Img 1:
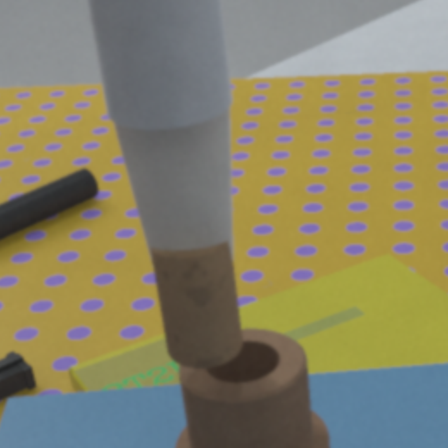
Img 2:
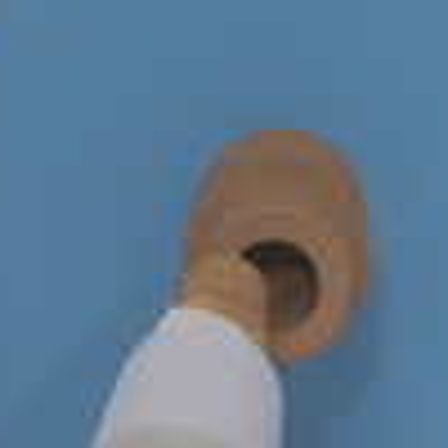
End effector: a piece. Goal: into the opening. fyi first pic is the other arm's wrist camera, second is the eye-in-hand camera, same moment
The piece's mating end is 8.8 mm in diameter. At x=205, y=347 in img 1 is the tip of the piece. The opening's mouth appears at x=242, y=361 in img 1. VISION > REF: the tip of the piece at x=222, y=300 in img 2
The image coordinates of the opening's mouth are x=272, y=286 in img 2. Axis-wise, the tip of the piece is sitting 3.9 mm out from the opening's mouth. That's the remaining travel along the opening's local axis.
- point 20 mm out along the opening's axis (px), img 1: x=224, y=210
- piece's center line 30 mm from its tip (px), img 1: x=169, y=101
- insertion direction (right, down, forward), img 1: [0.06, 0.85, 0.52]
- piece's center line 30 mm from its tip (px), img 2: x=197, y=409
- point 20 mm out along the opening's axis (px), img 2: x=267, y=350
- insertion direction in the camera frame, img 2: [0.03, 0.03, 1.00]
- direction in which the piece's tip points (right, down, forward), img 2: [0.04, 0.03, 1.00]
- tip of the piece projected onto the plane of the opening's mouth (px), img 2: x=224, y=289
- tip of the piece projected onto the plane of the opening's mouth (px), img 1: x=209, y=375
